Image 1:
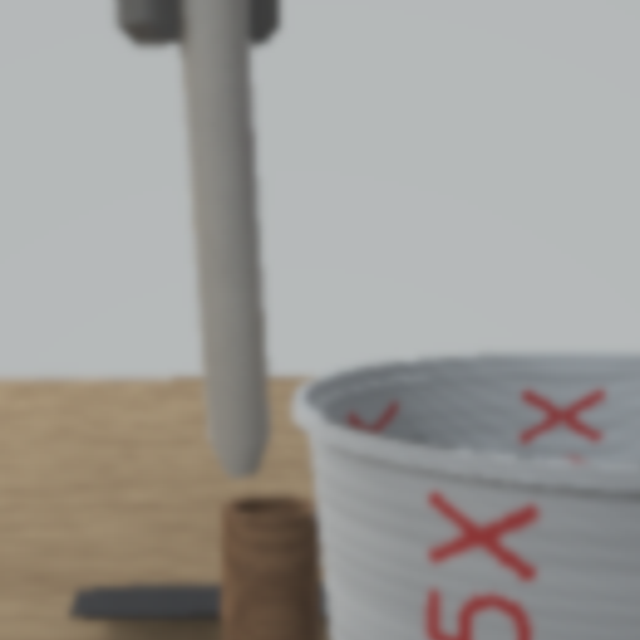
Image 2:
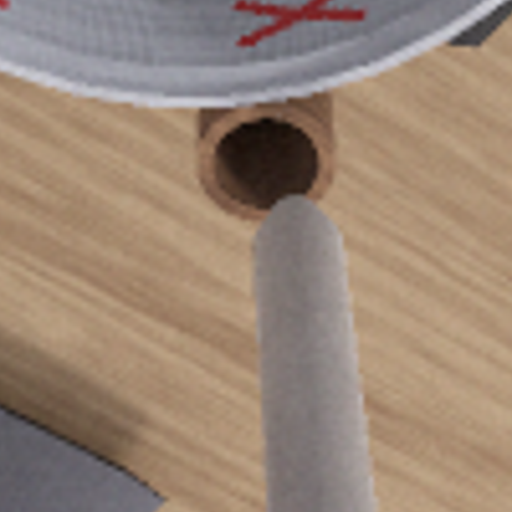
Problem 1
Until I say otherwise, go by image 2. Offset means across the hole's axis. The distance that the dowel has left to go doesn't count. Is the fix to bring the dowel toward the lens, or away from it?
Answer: Toward the lens, 3 mm.

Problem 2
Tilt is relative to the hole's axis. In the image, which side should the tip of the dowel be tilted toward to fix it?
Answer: Right

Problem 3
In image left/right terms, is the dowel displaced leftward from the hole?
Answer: No

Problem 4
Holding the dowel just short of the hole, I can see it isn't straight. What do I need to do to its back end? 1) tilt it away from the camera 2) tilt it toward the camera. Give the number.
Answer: 2
